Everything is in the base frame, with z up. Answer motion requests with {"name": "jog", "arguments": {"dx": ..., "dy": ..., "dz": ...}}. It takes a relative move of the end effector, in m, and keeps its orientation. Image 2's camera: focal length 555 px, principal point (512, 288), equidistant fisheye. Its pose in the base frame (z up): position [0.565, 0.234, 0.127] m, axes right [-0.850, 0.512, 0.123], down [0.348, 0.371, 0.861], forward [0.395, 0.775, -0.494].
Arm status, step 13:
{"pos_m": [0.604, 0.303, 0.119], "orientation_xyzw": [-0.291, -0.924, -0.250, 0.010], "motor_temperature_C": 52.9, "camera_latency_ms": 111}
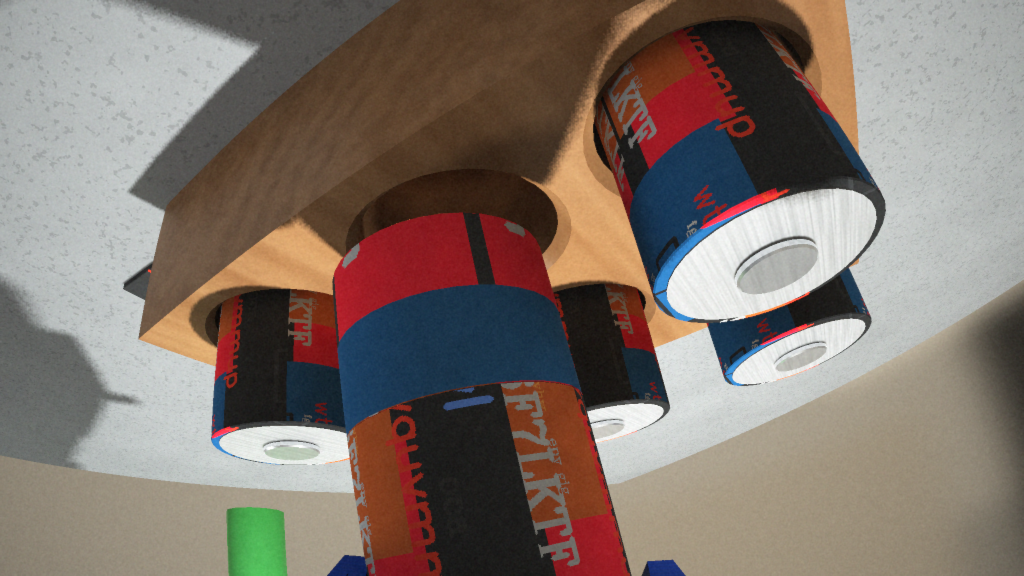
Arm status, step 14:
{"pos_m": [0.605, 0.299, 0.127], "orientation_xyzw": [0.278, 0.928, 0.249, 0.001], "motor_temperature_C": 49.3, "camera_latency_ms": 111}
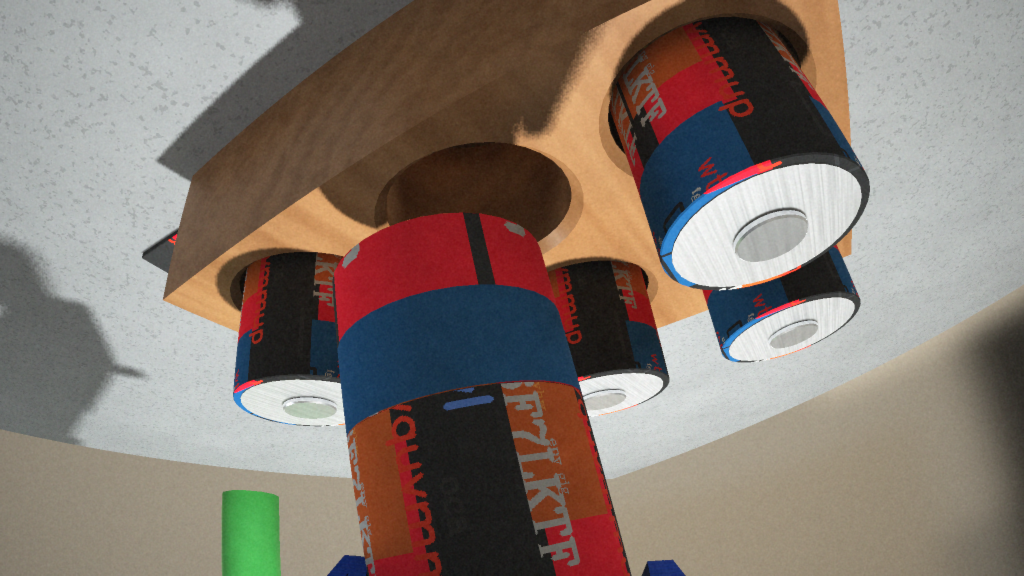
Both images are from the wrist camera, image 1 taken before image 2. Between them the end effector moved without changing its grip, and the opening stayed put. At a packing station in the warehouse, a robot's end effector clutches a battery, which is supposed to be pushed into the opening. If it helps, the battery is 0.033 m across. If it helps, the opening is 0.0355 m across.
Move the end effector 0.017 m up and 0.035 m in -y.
{"name": "jog", "arguments": {"dx": 0.000, "dy": -0.035, "dz": 0.017}}
